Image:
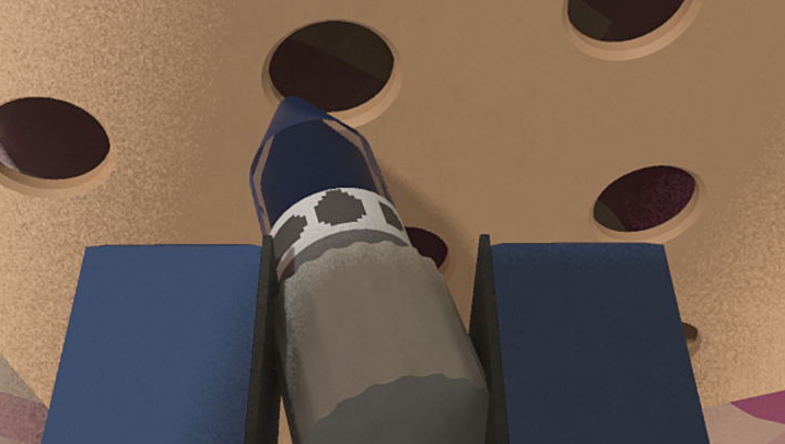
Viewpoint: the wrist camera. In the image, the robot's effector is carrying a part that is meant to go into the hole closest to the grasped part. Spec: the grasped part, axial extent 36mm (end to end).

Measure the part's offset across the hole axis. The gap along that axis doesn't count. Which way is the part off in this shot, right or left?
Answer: It's off to the left.
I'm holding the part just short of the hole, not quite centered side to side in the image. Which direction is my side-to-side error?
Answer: Leftward.
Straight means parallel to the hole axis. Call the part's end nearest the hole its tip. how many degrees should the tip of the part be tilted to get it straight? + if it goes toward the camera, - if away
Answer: +5°
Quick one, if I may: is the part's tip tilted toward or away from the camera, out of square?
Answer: Away
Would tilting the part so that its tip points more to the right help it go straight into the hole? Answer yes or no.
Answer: yes
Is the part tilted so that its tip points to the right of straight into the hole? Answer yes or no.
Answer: no
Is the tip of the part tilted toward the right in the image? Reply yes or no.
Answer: no
